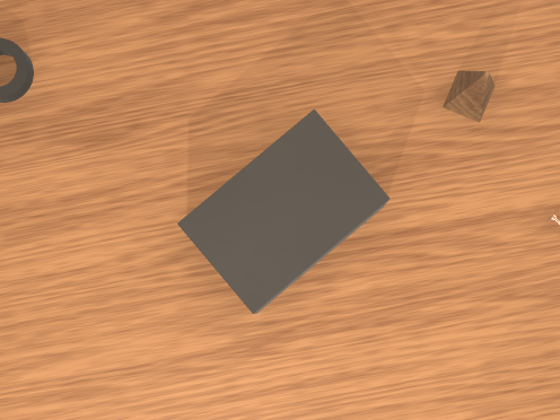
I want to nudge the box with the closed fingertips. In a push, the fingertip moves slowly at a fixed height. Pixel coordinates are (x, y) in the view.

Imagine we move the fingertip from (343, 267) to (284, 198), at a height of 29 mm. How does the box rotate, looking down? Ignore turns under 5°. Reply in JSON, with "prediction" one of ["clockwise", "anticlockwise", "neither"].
{"prediction": "anticlockwise"}
